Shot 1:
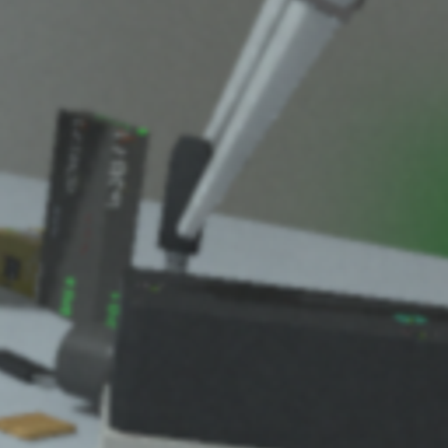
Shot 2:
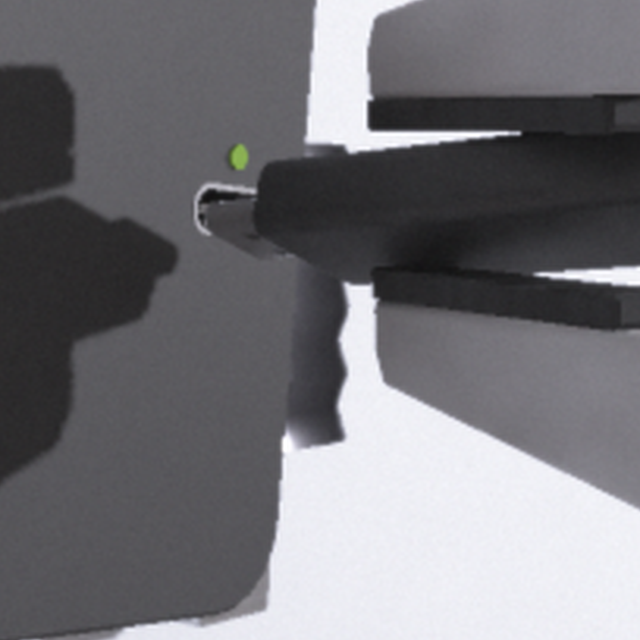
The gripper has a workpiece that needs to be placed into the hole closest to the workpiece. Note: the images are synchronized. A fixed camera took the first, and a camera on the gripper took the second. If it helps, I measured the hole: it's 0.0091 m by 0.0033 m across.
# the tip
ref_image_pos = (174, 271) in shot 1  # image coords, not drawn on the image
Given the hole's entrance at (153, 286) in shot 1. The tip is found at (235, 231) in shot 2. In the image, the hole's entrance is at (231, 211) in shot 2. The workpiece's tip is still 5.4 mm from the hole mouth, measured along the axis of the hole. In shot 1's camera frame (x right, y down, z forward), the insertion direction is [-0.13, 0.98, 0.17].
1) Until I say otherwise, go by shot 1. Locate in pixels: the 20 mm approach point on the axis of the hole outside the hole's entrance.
(161, 225)
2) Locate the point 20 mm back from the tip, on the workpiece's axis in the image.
(183, 212)
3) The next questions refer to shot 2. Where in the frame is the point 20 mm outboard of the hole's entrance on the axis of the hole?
(439, 221)
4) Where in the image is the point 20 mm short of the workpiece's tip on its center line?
(454, 212)
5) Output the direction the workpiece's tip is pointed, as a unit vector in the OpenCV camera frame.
[-0.79, 0.13, 0.60]
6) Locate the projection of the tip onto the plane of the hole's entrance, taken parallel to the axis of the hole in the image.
(181, 228)
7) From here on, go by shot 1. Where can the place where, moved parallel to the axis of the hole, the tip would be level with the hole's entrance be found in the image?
(172, 287)
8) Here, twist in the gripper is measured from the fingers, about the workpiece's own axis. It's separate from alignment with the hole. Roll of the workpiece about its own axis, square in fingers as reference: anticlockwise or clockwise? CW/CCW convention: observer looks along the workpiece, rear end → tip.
clockwise
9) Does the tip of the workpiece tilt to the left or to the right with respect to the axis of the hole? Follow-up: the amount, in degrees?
1° left
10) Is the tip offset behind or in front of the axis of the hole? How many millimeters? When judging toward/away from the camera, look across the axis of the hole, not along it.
2 mm behind
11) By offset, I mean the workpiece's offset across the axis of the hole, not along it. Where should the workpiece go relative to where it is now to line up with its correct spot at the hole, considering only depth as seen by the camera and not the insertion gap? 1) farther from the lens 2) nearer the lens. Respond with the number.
2
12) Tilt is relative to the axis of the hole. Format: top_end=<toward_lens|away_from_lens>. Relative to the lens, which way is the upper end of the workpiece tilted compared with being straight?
top_end=toward_lens
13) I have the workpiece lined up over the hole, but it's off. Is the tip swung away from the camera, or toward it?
Away from the camera.
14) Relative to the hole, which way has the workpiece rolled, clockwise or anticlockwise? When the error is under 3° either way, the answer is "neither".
clockwise
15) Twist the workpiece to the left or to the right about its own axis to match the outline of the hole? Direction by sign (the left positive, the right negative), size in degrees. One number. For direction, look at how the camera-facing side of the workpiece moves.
-15
